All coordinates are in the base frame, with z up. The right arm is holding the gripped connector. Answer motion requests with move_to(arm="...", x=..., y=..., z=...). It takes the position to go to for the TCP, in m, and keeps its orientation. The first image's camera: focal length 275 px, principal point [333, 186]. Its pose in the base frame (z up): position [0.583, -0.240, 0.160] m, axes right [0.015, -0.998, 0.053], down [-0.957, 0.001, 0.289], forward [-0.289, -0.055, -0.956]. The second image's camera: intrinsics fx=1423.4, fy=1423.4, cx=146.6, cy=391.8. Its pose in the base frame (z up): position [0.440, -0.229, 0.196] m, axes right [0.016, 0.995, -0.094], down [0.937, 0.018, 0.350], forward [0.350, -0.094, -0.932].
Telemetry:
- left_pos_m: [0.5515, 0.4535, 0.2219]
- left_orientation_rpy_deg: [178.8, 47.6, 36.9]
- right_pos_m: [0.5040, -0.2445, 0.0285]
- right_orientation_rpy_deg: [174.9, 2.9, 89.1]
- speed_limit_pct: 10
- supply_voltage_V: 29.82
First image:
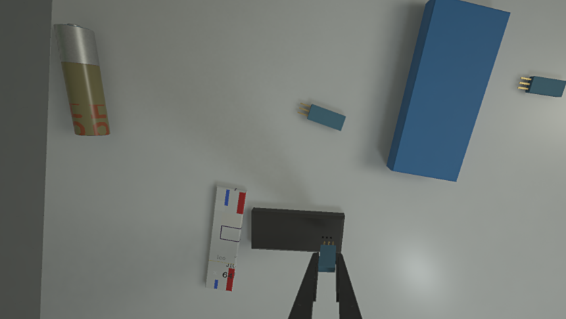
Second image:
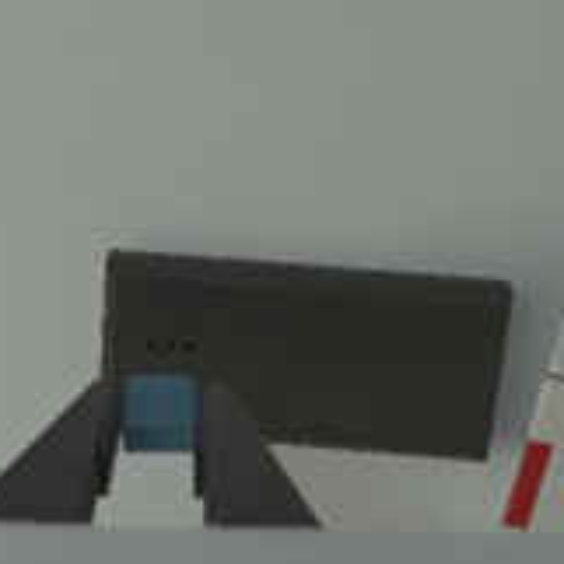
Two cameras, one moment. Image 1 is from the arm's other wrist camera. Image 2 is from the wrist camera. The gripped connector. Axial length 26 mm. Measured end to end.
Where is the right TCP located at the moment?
[0.5040, -0.2445, 0.0285]
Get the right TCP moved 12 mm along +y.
move_to(arm="right", x=0.5040, y=-0.2325, z=0.0285)
